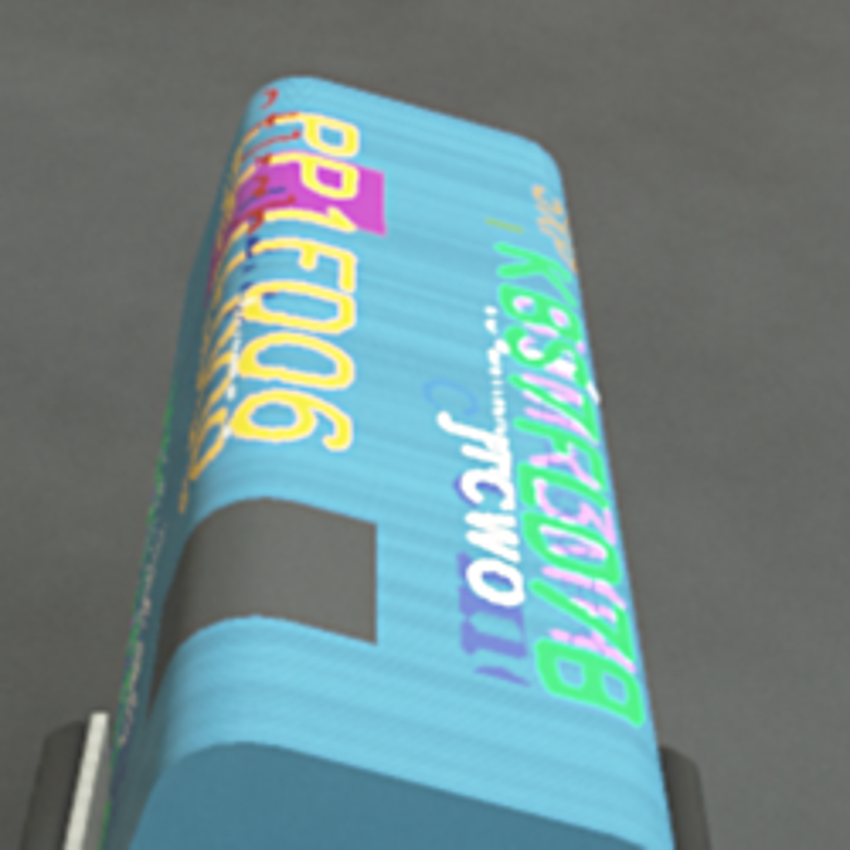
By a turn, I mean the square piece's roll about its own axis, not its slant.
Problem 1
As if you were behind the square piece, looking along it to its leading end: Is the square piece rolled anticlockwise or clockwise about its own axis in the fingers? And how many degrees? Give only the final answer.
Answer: clockwise, 17.9 degrees
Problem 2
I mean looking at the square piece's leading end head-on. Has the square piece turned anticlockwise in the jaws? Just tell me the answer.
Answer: yes
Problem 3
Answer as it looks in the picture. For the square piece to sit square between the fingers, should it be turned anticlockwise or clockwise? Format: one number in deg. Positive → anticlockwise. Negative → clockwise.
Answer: 17.9
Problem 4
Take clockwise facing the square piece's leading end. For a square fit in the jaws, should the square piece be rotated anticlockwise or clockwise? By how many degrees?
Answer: clockwise, 17.9 degrees
